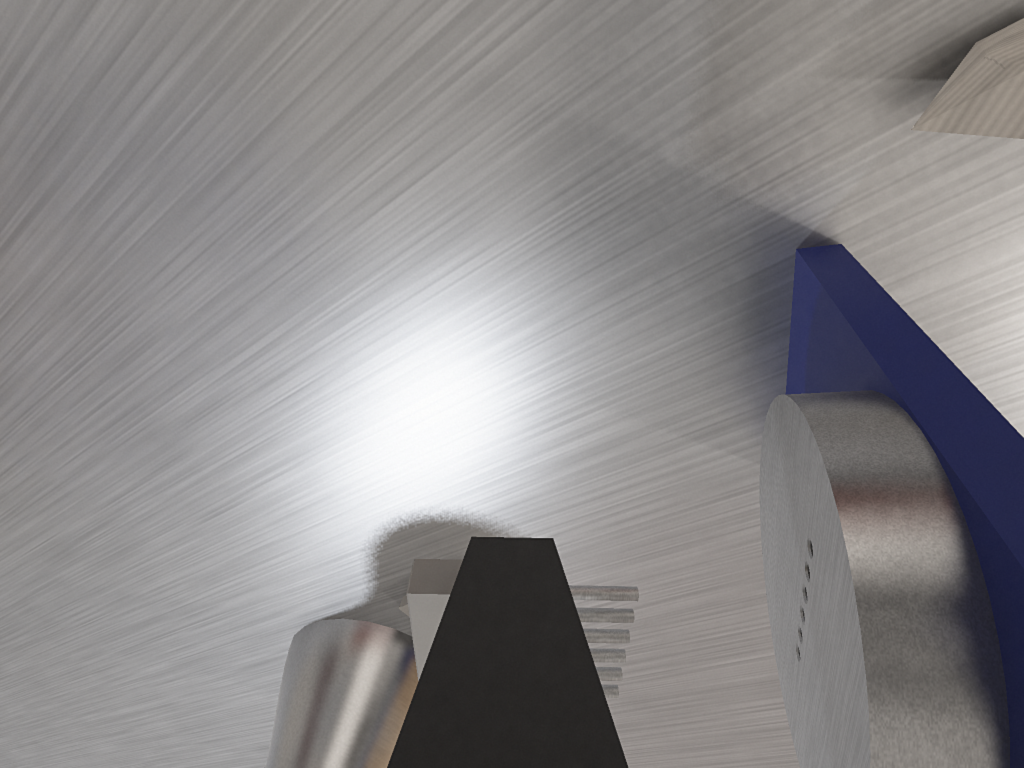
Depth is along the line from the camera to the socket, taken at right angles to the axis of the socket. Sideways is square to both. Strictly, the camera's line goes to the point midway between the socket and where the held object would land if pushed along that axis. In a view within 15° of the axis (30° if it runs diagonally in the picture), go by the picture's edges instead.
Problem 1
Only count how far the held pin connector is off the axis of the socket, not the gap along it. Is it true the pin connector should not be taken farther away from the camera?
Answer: No

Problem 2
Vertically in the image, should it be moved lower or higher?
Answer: Higher

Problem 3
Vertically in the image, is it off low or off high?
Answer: Low

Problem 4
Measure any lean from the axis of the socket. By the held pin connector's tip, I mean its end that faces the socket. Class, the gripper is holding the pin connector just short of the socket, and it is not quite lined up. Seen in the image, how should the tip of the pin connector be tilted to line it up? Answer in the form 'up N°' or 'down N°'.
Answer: down 2°

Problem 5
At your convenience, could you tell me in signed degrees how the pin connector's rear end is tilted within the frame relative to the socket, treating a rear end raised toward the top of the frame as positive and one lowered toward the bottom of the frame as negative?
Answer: -2°

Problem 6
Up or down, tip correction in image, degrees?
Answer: Down 2°

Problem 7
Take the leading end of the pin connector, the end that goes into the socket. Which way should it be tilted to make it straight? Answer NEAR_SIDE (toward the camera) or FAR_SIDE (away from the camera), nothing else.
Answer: NEAR_SIDE

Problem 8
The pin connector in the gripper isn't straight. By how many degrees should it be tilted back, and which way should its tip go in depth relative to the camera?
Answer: 15°, tip toward the camera

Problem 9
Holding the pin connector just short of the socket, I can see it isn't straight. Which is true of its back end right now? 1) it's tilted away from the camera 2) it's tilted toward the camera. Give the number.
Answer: 2
